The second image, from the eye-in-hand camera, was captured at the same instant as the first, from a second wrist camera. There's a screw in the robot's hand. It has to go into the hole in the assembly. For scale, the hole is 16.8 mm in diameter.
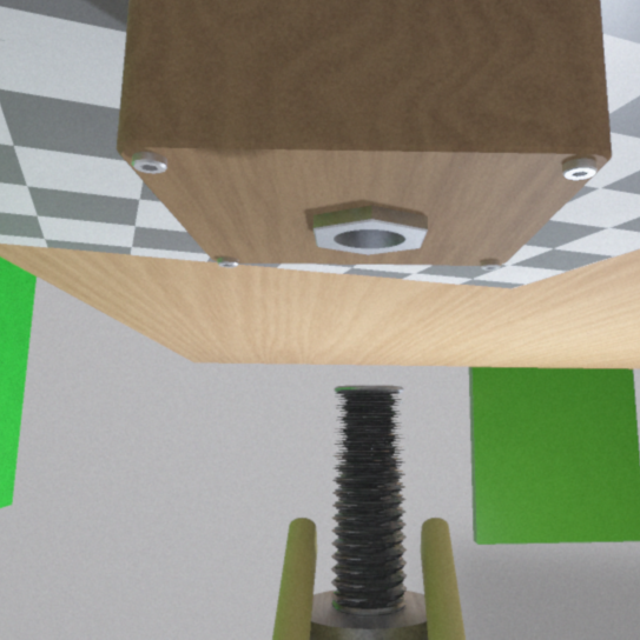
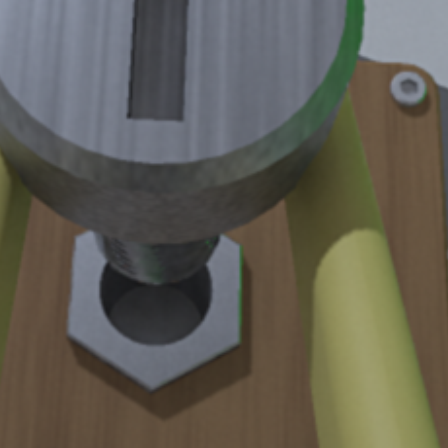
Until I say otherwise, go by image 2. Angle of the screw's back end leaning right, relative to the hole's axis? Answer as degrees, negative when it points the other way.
0
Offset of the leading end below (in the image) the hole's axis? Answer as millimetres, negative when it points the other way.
0
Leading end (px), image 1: x=369, y=386
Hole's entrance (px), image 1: x=369, y=239
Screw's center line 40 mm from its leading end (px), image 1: x=369, y=580
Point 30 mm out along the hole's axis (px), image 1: x=369, y=369
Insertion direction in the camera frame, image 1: [0.00, -0.98, 0.20]
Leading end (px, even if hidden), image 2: x=157, y=221
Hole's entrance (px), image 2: x=155, y=288
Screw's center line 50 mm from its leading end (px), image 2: x=160, y=45
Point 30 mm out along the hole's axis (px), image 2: x=157, y=230
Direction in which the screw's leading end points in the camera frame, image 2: [-0.01, 0.41, 0.91]
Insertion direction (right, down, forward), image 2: [-0.02, 0.41, 0.91]
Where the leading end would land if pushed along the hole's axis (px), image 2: x=155, y=288
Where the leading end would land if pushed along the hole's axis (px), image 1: x=369, y=239
